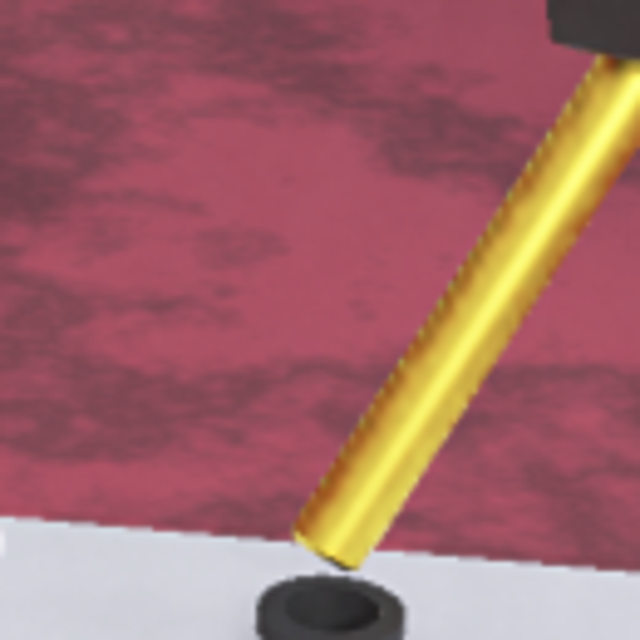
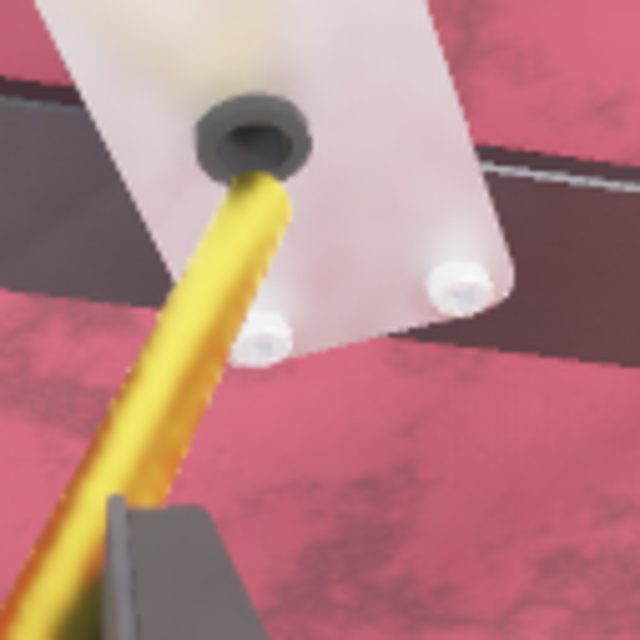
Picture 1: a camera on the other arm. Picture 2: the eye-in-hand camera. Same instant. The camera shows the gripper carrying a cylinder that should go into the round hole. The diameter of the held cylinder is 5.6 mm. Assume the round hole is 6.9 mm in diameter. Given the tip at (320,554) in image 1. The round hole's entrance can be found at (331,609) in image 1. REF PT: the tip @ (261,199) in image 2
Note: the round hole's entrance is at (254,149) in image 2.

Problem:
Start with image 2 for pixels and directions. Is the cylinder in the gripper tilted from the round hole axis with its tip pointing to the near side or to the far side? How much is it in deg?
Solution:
far side, 26.8°

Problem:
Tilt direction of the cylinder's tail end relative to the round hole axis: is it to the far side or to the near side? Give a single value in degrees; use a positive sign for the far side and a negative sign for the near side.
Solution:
-26.8

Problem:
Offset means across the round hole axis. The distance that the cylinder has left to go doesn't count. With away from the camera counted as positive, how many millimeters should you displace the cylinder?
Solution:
-1.2 mm

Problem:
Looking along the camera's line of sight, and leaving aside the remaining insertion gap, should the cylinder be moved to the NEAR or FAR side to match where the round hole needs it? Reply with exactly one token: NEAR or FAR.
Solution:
NEAR

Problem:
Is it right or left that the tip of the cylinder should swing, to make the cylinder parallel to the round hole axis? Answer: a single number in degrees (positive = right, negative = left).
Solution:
-22.9

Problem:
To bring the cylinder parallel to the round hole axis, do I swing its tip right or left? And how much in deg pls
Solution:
left, 22.9°
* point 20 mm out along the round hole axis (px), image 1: (356,342)
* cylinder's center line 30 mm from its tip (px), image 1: (569,176)
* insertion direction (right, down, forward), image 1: [-0.01, 0.80, 0.60]
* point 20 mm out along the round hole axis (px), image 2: (304,387)
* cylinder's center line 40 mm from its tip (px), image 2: (76,573)
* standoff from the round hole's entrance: 3.9 mm
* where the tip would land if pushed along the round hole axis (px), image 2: (253,158)
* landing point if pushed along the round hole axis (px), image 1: (316,605)

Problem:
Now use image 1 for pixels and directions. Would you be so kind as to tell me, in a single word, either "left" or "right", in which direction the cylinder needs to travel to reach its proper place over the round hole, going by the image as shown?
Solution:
right

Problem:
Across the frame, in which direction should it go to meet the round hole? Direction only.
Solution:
right
